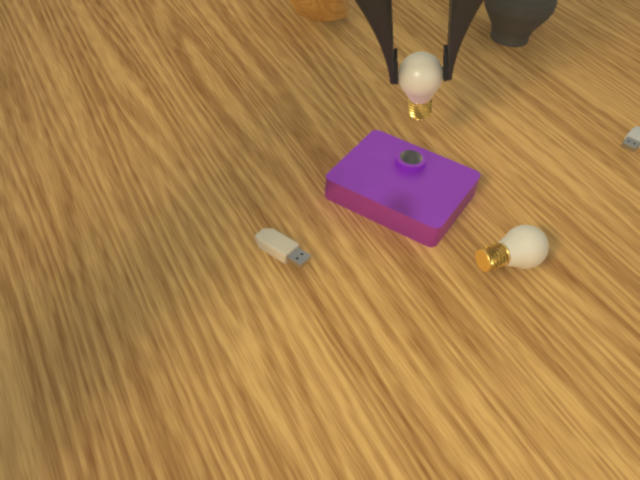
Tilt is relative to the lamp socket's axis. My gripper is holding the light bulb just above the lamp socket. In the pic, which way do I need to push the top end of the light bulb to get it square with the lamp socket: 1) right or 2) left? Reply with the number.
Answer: 1

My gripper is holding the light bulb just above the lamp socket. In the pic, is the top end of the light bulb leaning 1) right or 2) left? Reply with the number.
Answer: 2

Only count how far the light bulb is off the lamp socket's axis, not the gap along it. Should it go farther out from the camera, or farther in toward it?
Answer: Farther in toward the camera, 4.0 mm.

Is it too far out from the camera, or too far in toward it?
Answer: Too far out from the camera, 4.0 mm.

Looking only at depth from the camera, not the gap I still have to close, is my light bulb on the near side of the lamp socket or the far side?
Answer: It's on the far side.

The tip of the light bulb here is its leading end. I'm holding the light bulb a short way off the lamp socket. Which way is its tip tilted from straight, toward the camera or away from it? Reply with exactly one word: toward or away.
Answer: away

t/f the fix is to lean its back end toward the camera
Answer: false
